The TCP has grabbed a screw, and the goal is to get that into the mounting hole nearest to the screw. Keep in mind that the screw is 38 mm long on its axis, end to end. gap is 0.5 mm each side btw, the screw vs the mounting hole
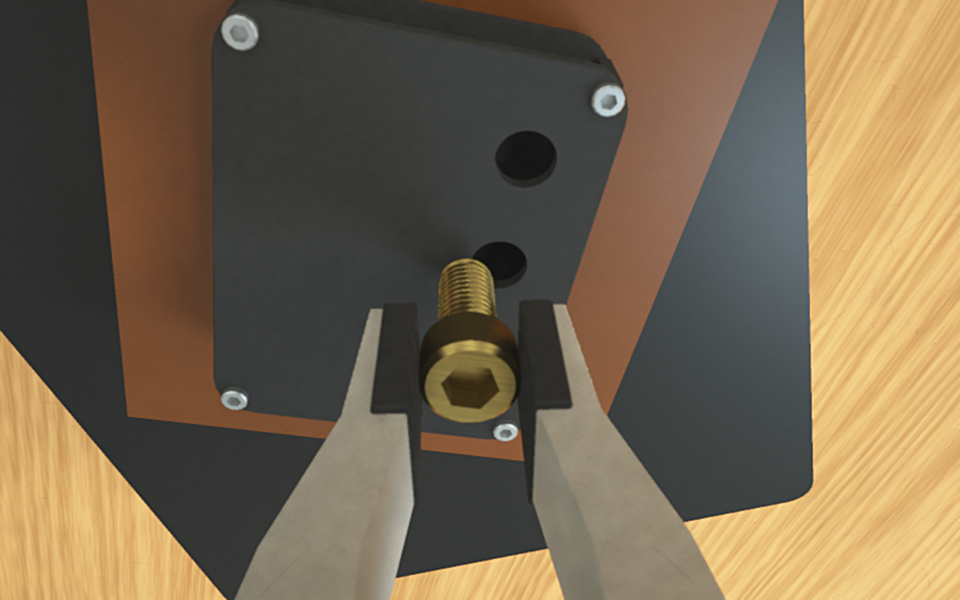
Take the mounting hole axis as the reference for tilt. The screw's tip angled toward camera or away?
away
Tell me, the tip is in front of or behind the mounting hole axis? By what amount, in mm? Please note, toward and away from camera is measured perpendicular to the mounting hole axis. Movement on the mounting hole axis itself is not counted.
0.5 mm in front
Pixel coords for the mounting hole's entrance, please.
[498, 265]
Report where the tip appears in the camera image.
[466, 280]
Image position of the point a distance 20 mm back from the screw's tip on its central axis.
[468, 331]
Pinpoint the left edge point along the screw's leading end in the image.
[440, 282]
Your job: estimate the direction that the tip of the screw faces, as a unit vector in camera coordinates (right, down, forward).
[-0.04, -0.52, 0.85]
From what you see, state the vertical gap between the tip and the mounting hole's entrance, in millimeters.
5.9
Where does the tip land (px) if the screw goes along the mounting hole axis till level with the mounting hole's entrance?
[465, 265]
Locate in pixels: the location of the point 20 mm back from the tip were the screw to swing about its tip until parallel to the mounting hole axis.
[467, 338]
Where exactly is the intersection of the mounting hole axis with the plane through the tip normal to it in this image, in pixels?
[500, 280]
